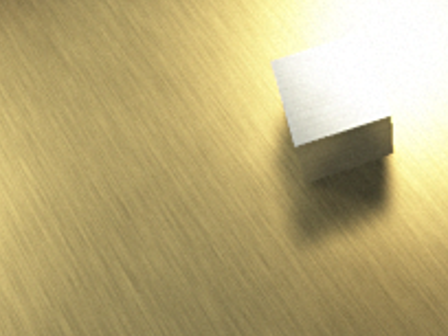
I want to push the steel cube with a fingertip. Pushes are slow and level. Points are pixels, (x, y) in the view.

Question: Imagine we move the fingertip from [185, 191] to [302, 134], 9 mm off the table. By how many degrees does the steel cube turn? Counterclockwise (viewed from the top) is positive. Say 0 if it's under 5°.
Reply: 0
